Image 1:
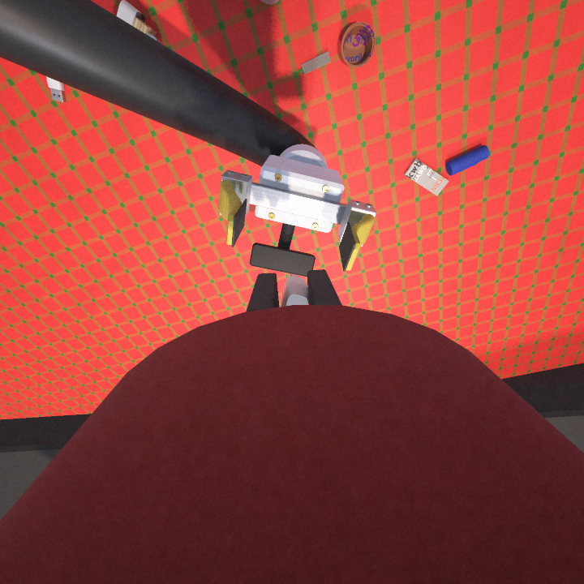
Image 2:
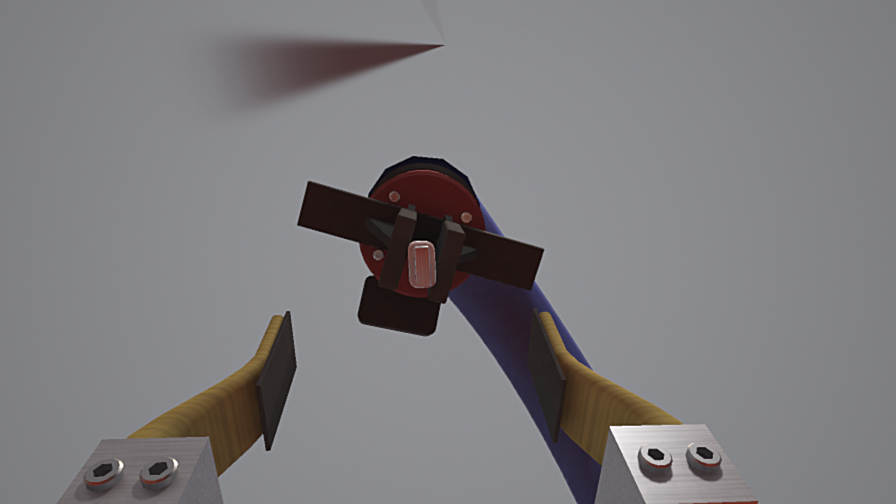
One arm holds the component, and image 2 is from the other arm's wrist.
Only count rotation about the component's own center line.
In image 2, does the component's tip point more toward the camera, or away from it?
Toward

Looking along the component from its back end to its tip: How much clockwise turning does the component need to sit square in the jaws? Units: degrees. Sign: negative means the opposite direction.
-19

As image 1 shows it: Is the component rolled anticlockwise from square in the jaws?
No

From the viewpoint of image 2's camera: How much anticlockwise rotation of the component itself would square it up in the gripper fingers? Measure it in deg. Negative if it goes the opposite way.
-19

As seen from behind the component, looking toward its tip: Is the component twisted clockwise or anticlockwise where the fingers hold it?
Clockwise
